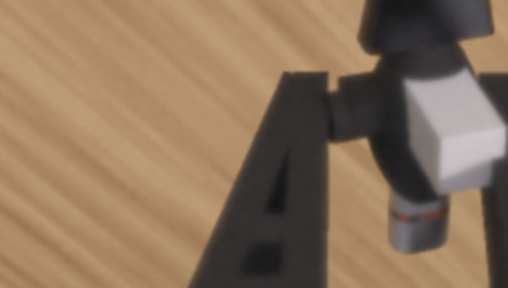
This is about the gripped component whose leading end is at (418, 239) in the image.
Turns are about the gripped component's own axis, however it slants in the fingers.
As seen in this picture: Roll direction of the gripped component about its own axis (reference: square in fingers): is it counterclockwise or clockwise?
counterclockwise
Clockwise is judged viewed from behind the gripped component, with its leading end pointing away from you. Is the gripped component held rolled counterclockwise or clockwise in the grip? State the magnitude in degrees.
counterclockwise, 18 deg
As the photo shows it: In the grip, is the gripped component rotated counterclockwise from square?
yes
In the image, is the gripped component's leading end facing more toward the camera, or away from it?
away
